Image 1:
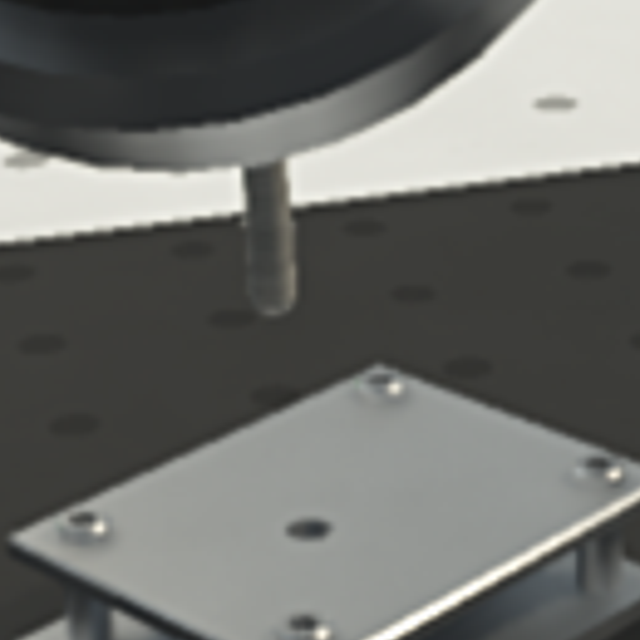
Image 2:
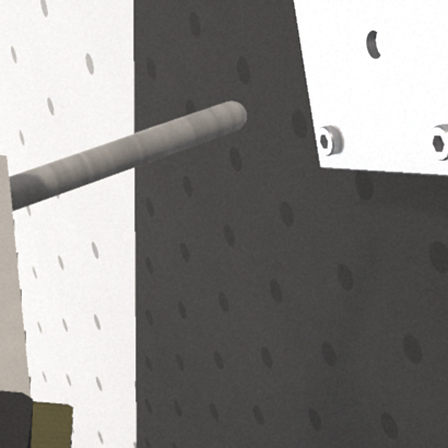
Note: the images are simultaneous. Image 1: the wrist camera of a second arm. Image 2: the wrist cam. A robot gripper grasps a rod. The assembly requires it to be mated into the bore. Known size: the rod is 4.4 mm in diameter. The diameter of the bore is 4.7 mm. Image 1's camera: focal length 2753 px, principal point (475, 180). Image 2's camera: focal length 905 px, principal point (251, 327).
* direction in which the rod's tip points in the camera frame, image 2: [0.81, -0.39, 0.44]
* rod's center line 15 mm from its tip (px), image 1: (264, 170)
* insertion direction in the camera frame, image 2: [0.86, -0.30, 0.41]
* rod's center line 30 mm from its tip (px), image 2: (60, 176)
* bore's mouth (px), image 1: (309, 529)
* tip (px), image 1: (273, 310)
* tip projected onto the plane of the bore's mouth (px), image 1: (284, 556)
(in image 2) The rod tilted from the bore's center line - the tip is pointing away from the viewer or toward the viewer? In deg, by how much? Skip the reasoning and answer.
away, 4°
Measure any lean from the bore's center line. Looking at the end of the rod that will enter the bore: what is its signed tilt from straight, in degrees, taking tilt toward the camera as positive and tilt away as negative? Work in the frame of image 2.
-4°
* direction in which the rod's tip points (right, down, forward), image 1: [0.02, 0.89, 0.46]
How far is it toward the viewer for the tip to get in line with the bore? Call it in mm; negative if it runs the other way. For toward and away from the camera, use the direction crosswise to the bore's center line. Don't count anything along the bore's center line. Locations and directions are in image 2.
-1.8
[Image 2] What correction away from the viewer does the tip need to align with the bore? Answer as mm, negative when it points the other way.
1.8
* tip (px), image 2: (243, 112)
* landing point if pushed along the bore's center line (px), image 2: (386, 78)
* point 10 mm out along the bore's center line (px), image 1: (305, 440)
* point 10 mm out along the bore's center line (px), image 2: (322, 55)
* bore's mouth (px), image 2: (374, 44)
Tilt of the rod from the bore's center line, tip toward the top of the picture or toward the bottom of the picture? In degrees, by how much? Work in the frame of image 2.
up, 5°
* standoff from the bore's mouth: 26.4 mm
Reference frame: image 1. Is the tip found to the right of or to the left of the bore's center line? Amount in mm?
left, 2.5 mm
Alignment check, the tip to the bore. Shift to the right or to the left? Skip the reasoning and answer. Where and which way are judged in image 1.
right
